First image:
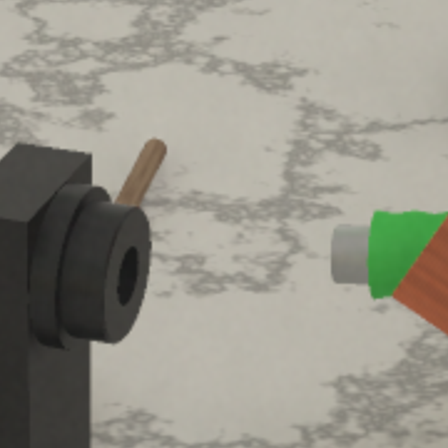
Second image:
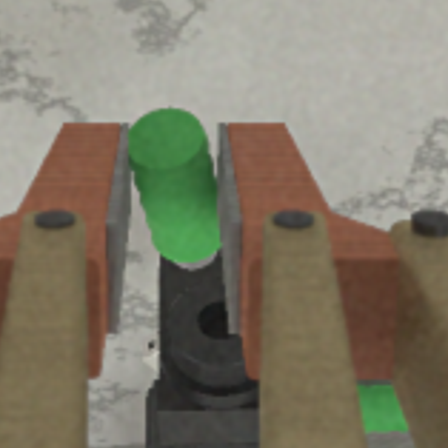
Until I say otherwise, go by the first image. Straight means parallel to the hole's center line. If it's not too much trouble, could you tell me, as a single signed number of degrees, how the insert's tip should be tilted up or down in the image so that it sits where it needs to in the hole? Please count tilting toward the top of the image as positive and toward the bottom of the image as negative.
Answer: +8.4°

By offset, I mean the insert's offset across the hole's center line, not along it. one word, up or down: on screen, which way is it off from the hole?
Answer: up

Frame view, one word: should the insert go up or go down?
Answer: down
